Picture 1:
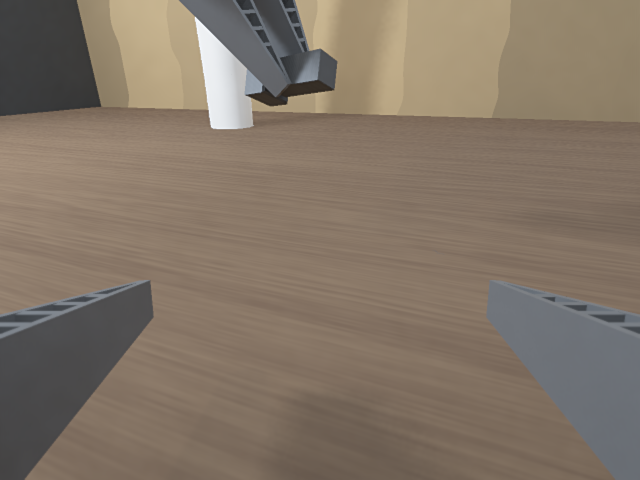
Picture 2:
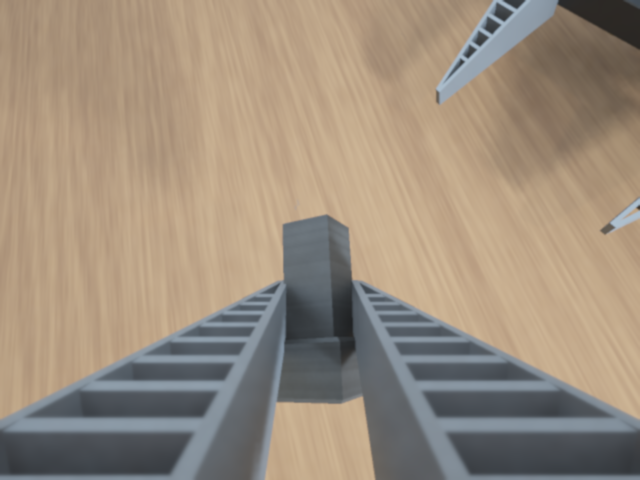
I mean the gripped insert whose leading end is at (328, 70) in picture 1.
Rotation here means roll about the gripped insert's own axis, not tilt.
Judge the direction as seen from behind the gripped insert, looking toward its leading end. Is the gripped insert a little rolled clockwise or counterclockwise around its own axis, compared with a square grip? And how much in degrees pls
28° counterclockwise
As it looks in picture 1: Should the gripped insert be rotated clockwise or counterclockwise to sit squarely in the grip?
counterclockwise
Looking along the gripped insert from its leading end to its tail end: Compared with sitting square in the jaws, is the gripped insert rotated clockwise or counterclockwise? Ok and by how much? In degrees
28° clockwise
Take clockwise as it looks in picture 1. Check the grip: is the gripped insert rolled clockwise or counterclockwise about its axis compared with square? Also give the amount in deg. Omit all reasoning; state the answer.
28° clockwise
